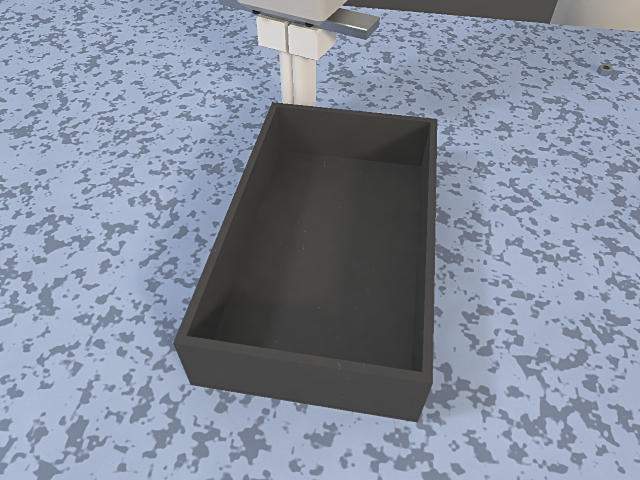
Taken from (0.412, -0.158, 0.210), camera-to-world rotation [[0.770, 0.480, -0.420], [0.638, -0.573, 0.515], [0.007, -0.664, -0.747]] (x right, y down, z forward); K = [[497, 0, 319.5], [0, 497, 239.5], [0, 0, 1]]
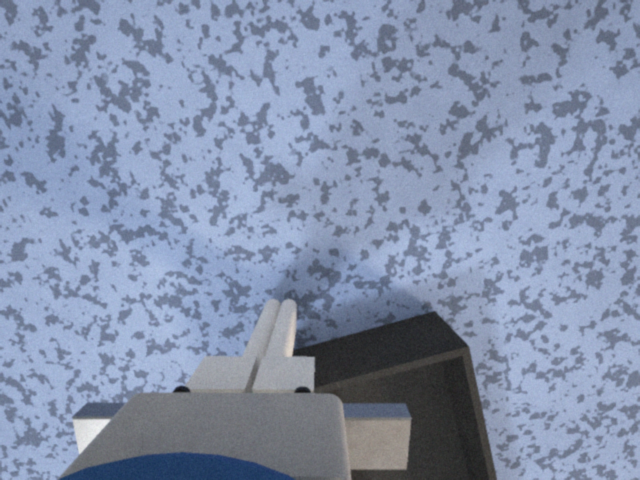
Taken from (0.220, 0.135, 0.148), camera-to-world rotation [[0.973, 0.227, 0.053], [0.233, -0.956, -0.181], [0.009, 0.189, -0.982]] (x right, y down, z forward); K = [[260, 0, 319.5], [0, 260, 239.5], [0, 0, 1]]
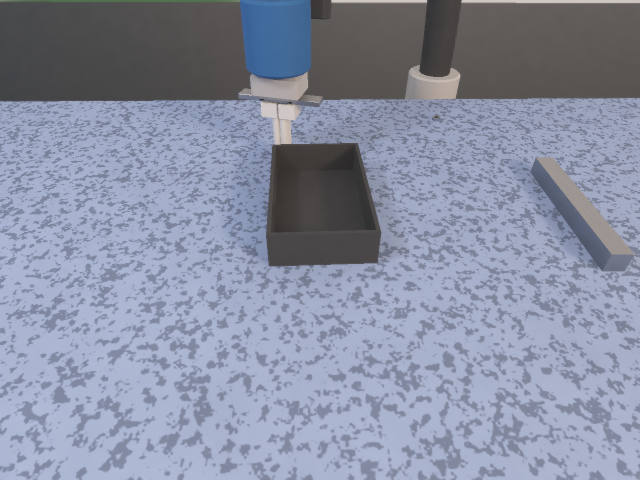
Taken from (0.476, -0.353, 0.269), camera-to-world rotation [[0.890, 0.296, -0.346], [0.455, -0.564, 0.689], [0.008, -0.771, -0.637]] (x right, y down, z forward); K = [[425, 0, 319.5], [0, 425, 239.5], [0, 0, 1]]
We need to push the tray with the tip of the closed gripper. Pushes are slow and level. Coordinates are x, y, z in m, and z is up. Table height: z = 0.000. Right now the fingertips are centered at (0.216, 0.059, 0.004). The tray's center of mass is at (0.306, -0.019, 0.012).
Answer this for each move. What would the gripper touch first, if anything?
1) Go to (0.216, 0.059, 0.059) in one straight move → Nothing
